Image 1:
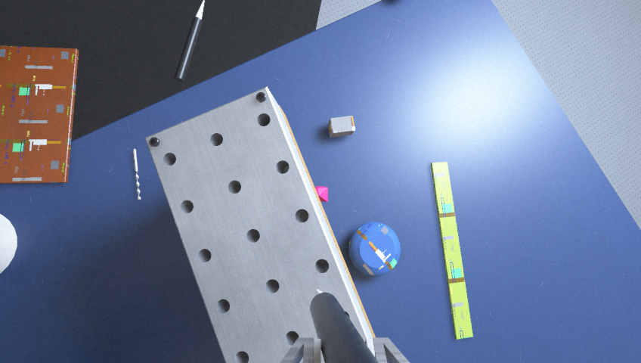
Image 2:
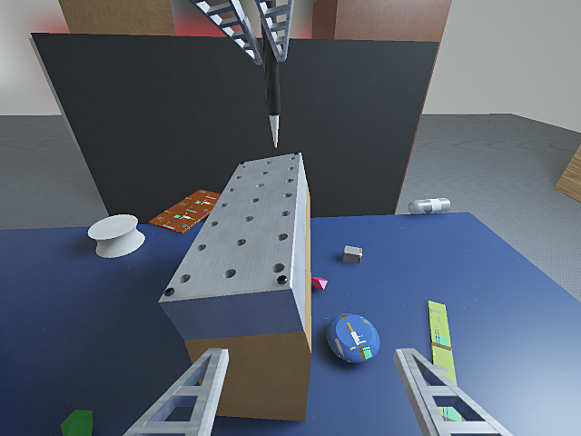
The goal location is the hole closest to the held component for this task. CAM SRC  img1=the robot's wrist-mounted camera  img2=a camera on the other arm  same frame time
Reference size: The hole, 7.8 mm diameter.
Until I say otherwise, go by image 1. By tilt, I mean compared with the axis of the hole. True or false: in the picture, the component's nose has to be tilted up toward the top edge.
True
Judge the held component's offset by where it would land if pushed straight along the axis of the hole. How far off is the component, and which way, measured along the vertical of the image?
1.4 mm toward the bottom
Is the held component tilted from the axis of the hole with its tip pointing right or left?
Left
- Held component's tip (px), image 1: [316, 290]
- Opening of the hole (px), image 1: [322, 266]
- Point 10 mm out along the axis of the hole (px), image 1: [321, 269]
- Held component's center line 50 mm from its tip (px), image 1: [335, 332]
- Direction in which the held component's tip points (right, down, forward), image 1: [-0.12, 0.13, 0.98]
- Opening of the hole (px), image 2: [288, 195]
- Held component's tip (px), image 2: [275, 147]
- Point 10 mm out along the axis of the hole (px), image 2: [285, 185]
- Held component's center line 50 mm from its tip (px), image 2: [271, 76]
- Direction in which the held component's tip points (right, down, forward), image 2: [0.02, 0.83, 0.55]
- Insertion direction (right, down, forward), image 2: [0.20, 0.83, 0.52]
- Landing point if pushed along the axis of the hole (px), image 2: [287, 196]
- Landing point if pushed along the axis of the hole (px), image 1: [322, 268]
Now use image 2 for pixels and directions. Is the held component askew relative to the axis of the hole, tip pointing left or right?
Left
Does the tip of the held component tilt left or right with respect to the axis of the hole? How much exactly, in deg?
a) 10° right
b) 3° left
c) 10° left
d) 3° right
c
